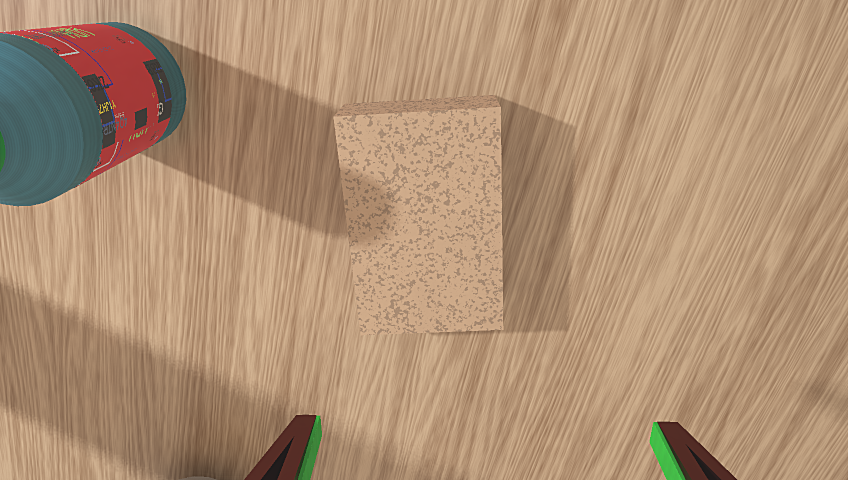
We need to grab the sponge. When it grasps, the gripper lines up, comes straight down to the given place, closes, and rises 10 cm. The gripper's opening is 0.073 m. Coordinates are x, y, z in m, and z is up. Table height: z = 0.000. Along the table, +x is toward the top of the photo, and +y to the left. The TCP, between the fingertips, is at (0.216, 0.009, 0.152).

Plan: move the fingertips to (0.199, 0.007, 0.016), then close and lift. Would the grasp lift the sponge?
No.
